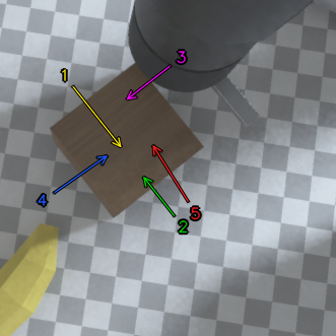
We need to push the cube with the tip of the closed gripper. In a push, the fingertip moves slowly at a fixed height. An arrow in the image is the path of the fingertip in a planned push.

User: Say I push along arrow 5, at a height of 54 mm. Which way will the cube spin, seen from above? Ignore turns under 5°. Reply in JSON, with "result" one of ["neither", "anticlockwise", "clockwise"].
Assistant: {"result": "anticlockwise"}

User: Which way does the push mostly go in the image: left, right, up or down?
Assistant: up

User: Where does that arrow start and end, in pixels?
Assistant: From [188, 201] to [153, 146]
